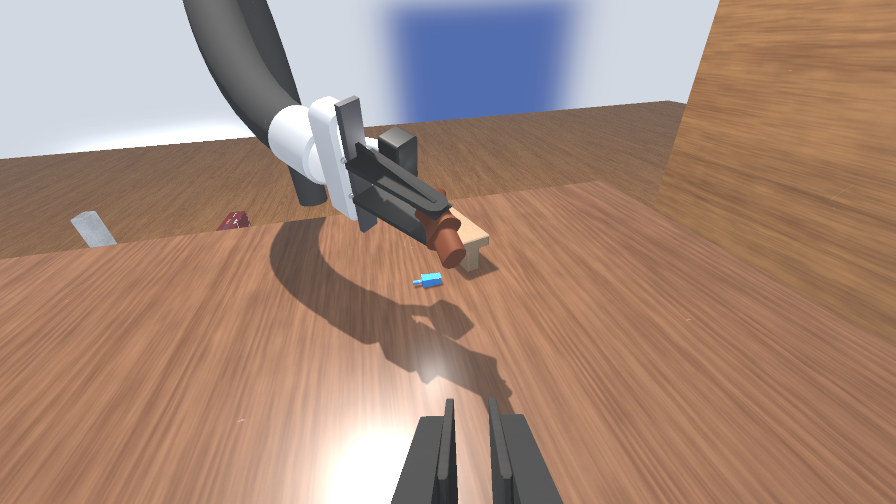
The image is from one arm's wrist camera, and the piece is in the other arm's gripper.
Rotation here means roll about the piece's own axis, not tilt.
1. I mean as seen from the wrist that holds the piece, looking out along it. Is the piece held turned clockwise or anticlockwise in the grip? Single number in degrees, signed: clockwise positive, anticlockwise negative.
-29
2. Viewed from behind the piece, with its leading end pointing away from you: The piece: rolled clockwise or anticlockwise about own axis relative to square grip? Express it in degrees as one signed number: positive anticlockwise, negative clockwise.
29
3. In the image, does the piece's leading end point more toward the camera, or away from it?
Toward
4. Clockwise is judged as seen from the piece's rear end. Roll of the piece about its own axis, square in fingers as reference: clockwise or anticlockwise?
Anticlockwise
